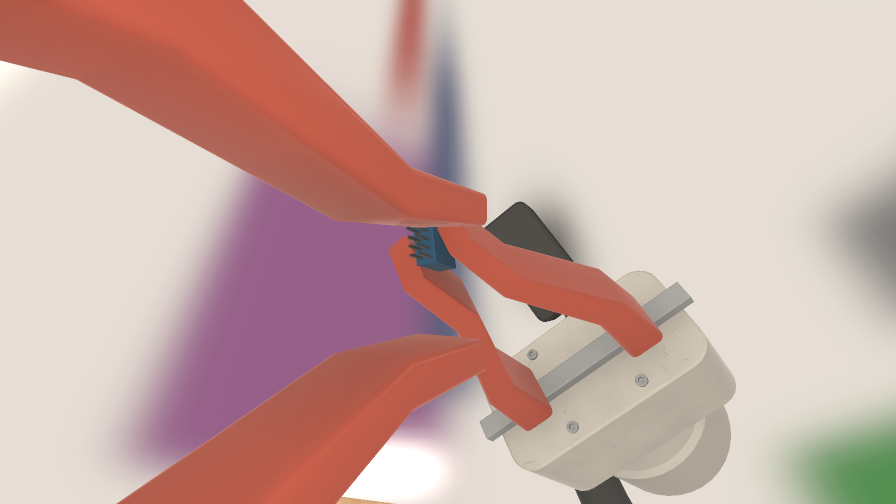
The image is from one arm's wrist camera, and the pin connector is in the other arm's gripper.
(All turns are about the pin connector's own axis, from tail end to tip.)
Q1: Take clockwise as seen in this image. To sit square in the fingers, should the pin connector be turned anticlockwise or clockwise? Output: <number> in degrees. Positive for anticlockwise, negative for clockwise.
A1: 27.3

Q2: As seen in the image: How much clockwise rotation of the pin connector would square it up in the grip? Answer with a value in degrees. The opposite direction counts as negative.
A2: -27.3

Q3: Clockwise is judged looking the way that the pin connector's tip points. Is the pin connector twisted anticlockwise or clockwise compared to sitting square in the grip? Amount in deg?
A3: anticlockwise, 27.3 deg

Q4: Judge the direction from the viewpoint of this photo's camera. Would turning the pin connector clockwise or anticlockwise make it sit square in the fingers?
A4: anticlockwise

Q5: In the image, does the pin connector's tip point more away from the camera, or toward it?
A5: toward
